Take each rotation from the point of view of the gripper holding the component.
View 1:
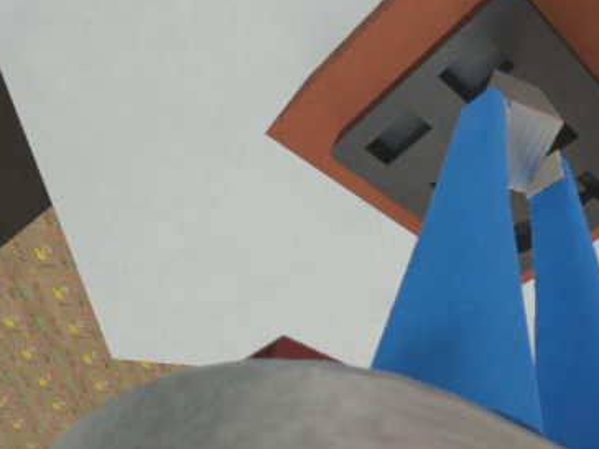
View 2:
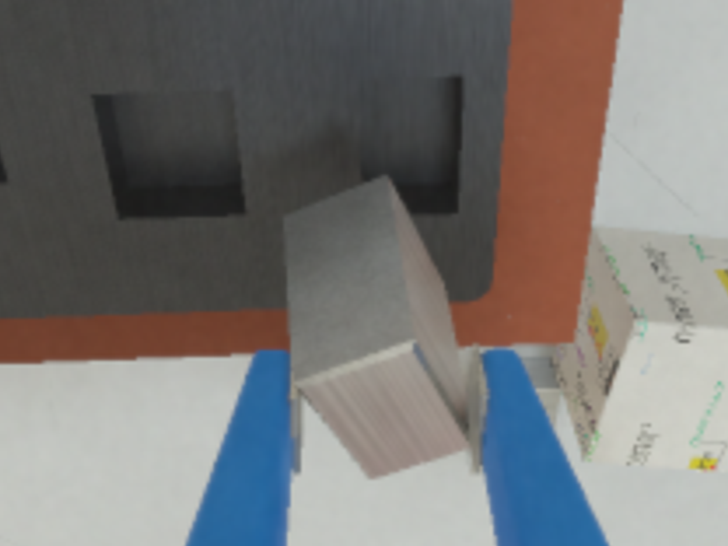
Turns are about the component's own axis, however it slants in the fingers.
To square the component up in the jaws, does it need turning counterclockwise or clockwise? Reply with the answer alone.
clockwise
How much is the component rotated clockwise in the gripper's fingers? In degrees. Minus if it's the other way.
-24
